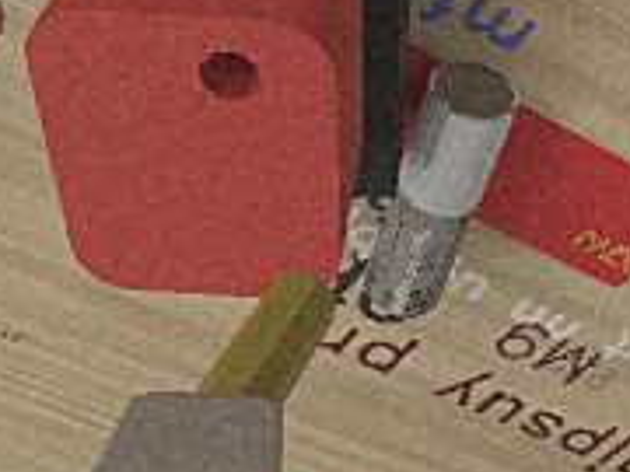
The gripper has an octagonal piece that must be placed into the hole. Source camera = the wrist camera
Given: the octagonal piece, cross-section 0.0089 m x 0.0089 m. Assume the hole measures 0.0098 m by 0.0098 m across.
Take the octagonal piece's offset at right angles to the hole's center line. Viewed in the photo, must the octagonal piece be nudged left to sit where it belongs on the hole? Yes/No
Yes

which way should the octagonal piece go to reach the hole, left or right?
left

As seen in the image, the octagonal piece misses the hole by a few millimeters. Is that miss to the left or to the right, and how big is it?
To the right, 19 mm

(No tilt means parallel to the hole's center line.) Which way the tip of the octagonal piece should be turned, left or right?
It should be turned to the left.

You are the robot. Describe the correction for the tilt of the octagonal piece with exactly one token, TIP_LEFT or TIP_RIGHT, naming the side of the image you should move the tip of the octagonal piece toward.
TIP_LEFT

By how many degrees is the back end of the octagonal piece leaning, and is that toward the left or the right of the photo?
16.5°, toward the left.

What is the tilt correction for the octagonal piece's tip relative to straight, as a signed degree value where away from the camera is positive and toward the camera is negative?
-9.3°

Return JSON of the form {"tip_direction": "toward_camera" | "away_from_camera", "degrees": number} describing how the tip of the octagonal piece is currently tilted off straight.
{"tip_direction": "away_from_camera", "degrees": 9.3}

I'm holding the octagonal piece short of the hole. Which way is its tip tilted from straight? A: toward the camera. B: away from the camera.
B
